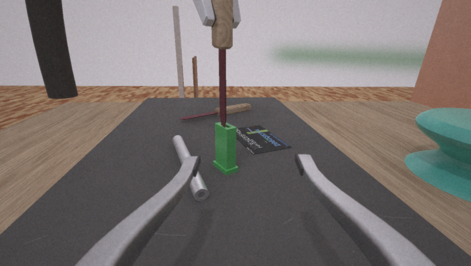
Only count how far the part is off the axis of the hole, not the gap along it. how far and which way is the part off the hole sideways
2.3 mm left
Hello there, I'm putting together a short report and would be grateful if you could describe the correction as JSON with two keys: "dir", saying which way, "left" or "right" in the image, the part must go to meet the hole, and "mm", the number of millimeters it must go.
{"dir": "right", "mm": 2.3}
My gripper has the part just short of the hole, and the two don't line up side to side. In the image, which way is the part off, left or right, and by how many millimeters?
Left, 2.3 mm
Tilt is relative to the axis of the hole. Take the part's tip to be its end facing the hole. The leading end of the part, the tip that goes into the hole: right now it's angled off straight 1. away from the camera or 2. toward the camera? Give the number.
1
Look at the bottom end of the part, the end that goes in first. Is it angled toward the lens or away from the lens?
away
